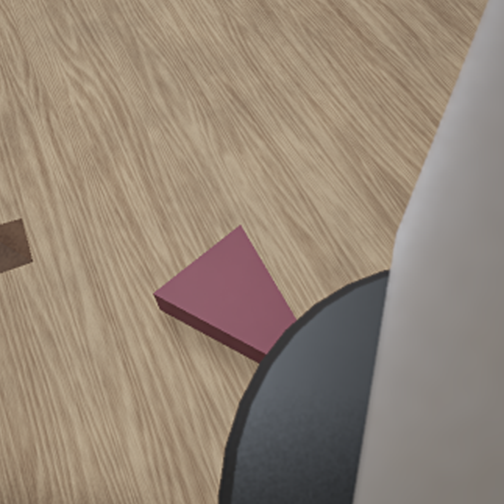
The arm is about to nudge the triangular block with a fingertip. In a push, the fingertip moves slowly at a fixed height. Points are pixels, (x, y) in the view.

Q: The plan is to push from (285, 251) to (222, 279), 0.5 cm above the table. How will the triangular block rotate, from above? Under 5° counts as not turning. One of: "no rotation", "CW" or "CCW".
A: CCW
